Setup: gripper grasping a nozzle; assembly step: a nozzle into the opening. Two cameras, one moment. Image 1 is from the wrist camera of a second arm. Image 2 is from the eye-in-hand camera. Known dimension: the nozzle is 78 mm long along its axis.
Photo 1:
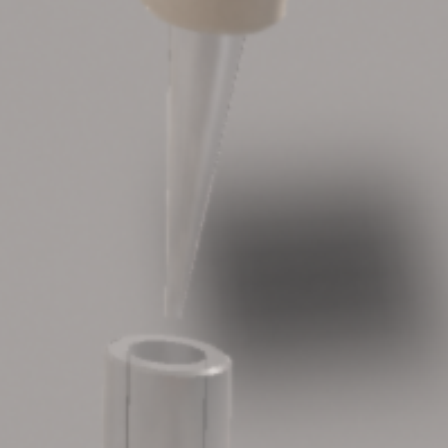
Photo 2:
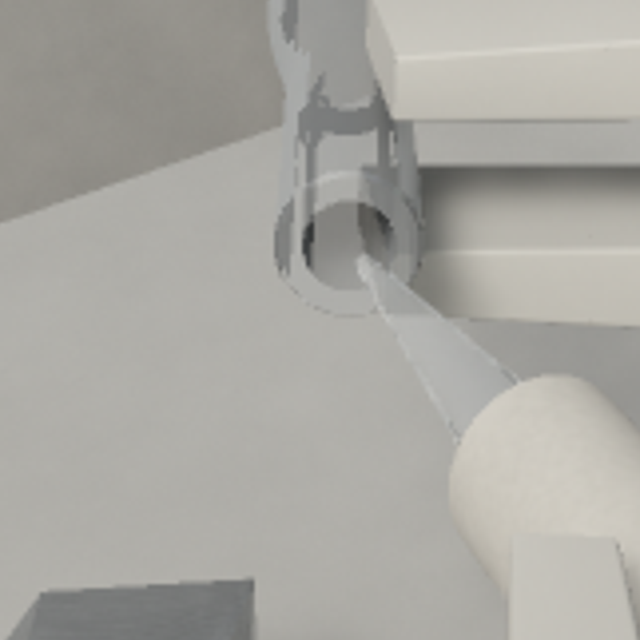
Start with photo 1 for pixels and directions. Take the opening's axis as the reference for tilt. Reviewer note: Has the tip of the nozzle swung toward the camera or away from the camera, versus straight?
The tip has swung 19.3° away from the camera.
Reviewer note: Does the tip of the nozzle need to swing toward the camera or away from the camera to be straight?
The tip needs to swing 19.3° toward the camera.
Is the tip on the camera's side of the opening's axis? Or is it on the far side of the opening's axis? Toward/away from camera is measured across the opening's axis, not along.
camera's side
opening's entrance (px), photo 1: (166, 352)
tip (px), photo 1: (173, 316)
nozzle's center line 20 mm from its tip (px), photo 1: (193, 148)
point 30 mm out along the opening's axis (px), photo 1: (170, 74)
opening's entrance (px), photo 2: (349, 245)
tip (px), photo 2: (363, 262)
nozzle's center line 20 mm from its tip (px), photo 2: (452, 368)
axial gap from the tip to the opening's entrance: 4.1 mm
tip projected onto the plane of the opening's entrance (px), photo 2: (363, 242)
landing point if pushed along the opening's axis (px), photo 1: (172, 355)
